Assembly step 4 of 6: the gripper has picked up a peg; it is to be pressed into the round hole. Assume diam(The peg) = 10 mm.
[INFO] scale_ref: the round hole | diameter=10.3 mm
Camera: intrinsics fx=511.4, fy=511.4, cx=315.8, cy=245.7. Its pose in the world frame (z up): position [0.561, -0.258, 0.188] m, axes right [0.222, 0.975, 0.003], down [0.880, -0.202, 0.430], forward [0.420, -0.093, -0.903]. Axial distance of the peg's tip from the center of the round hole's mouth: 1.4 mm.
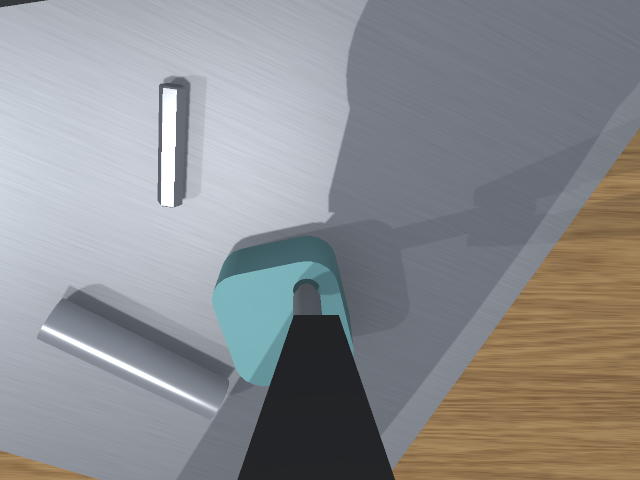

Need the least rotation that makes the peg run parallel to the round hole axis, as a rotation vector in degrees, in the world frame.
[2, 0, 0]
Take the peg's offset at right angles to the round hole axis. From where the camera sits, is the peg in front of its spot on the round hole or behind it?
in front
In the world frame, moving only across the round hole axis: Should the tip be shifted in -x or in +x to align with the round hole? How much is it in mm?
+x, 1 mm
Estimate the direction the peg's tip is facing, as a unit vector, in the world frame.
[0.01, -0.04, -1.00]
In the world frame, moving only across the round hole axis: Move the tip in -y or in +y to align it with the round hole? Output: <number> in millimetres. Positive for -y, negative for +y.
0
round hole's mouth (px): (306, 290)
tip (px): (306, 290)
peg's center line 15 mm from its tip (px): (307, 312)
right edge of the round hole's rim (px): (320, 291)
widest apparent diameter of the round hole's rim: 27 px
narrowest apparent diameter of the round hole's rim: 24 px
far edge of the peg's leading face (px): (306, 297)
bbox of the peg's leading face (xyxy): [298, 283, 314, 297]
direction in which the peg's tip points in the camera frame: [-0.04, -0.42, 0.91]
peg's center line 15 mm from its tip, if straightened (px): (305, 312)
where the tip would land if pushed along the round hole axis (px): (306, 288)
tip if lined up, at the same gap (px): (306, 292)
